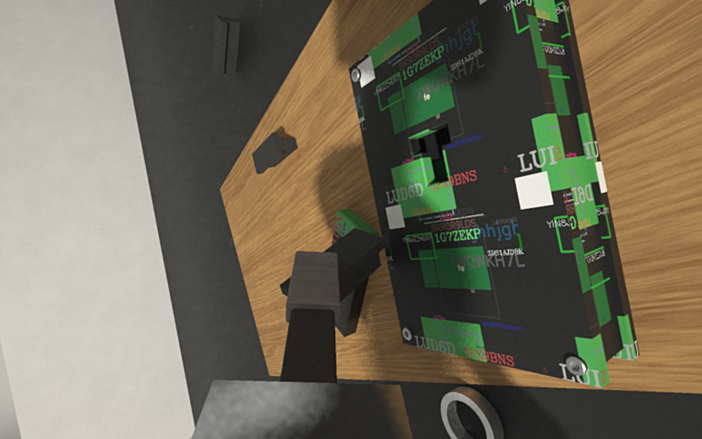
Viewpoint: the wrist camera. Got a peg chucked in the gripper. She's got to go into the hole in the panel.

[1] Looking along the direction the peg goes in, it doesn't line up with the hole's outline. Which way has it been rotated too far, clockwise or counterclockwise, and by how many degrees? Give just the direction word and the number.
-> clockwise 25
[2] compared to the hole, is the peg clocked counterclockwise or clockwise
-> clockwise
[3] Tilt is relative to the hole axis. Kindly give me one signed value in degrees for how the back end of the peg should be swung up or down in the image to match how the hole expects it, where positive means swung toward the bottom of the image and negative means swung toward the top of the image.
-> -20°
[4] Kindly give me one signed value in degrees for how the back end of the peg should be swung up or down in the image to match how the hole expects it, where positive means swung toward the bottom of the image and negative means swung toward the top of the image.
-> -20°
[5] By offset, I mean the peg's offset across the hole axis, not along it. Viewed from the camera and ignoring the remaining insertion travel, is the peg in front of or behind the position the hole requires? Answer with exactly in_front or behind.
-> behind
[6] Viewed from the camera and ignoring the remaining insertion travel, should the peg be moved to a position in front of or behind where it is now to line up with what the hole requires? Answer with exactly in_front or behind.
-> in_front
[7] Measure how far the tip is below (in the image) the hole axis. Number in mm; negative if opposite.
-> 31.9
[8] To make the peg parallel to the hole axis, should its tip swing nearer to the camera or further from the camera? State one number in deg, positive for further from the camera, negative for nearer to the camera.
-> -5
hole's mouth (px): (431, 157)
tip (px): (371, 248)
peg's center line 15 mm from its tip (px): (349, 266)
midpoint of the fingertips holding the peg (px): (314, 291)
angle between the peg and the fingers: 48 degrees
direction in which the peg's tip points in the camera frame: [0.66, -0.48, 0.58]
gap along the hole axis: 5.0 mm
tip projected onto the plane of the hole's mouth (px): (380, 246)
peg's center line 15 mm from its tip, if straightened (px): (344, 255)
